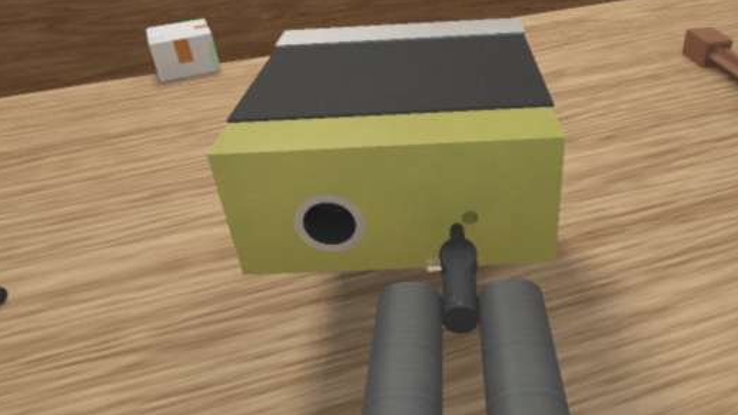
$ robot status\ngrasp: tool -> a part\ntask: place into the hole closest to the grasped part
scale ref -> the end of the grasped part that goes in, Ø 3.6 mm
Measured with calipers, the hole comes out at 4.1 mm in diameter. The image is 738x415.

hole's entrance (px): x=469, y=217
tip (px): x=457, y=227
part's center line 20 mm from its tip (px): x=459, y=279
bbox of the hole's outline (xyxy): [461, 211, 477, 224]
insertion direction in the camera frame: [0.00, -0.53, 0.85]
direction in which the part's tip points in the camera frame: [0.02, -0.49, 0.87]
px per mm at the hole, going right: 4.0
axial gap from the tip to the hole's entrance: 0.2 mm
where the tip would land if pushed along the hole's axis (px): x=456, y=226
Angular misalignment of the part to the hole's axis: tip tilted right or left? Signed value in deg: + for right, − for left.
1
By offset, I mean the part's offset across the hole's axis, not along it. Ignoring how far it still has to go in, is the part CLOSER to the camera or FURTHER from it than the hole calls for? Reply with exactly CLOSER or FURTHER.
FURTHER
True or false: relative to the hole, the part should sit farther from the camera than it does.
False
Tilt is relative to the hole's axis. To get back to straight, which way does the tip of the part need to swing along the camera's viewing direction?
Toward the camera
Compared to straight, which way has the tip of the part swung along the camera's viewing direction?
Away from the camera
